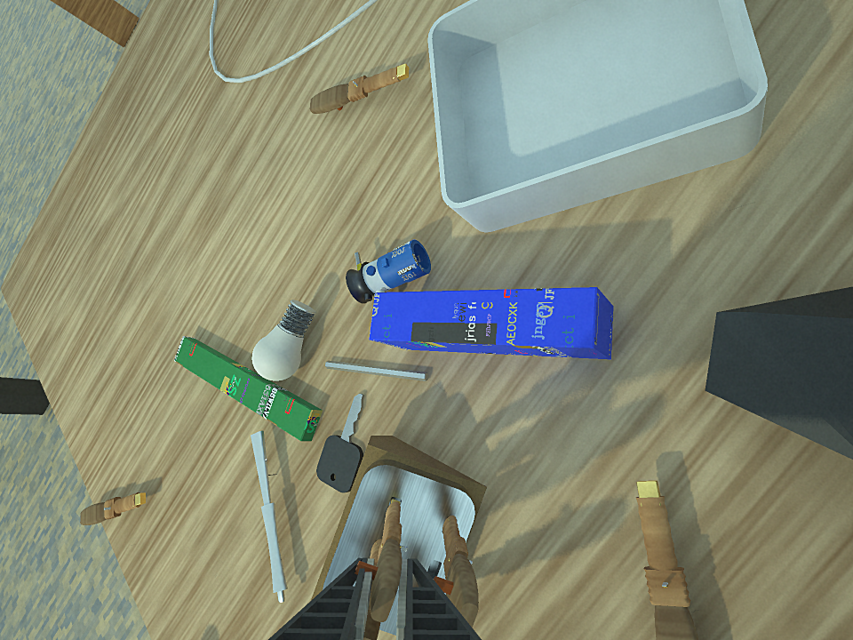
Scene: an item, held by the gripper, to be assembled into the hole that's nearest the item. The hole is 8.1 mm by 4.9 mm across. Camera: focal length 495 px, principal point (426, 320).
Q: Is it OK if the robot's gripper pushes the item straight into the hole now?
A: Yes. It's lined up and straight, so slide it straight in.
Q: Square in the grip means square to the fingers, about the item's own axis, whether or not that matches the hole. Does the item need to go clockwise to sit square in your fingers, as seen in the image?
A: No
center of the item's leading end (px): (393, 507)
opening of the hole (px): (394, 506)
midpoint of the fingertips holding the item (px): (387, 564)
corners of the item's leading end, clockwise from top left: (392, 498), (400, 501), (395, 517), (386, 514)
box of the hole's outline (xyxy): [385, 496, 402, 516]
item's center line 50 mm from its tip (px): (387, 563)
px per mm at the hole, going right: 2.2
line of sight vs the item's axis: 21°
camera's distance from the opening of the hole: 23.7 cm
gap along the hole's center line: 2.2 mm
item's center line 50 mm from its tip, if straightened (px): (388, 563)
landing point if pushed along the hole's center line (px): (393, 506)
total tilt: 0°
